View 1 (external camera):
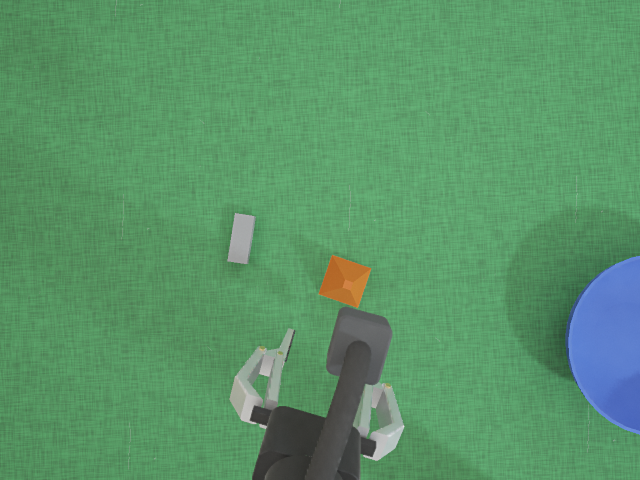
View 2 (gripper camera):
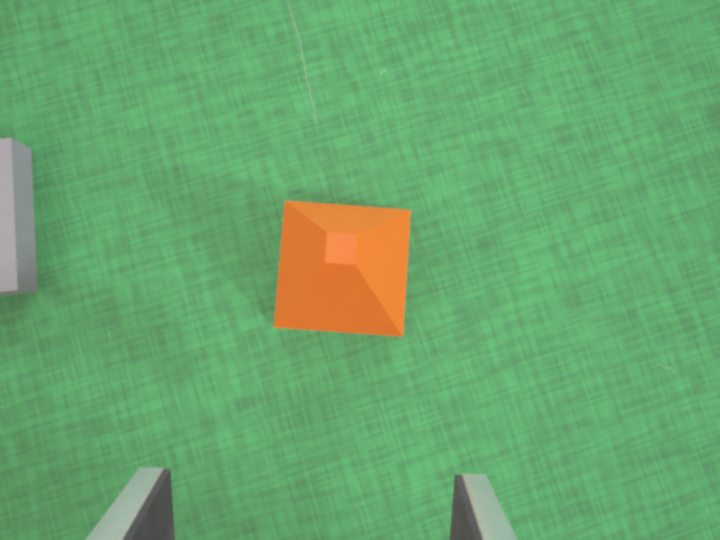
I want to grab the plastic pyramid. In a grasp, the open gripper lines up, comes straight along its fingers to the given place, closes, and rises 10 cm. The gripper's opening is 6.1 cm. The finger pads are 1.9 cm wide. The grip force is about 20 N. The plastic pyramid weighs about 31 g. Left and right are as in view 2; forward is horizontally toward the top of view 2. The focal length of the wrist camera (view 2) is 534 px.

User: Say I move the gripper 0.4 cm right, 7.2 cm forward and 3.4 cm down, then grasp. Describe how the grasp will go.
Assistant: It's held firmly, and lifts cleanly.

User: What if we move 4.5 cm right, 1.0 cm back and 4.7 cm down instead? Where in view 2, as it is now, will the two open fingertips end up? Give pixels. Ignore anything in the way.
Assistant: [369, 486] and [567, 490]
